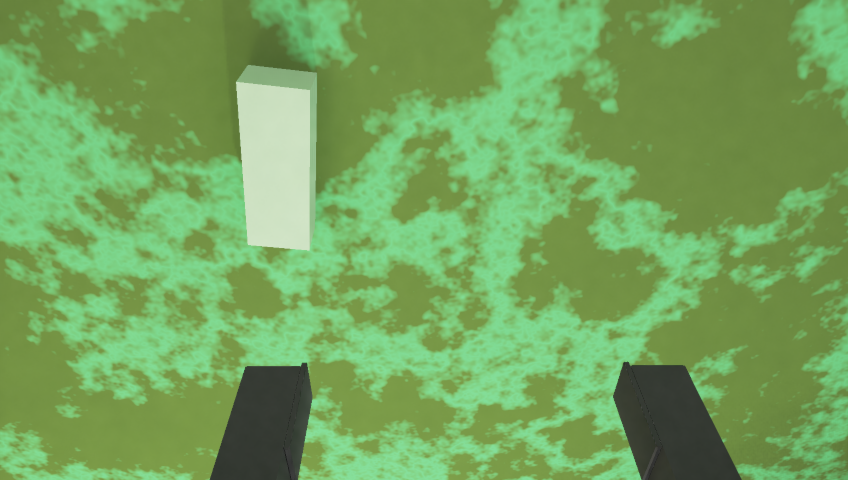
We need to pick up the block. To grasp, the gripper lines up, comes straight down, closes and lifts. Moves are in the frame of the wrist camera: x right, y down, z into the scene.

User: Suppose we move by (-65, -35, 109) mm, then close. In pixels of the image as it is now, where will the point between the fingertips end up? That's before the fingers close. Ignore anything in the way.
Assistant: (280, 223)

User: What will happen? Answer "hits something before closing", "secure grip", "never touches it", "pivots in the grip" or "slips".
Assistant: secure grip

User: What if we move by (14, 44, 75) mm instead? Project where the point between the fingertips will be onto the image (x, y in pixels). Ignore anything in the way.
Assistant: (489, 457)

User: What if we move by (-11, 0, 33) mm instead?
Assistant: (414, 347)

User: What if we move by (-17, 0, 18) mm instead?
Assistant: (386, 361)

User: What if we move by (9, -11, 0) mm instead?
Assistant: (507, 323)
